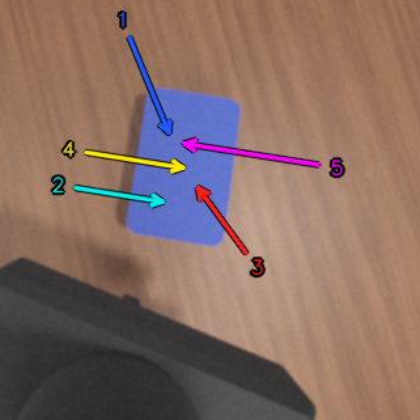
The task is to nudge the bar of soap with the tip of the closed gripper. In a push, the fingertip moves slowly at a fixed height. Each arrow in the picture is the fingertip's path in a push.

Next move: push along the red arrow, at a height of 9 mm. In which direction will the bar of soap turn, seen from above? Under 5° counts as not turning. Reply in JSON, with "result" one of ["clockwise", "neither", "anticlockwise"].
{"result": "clockwise"}
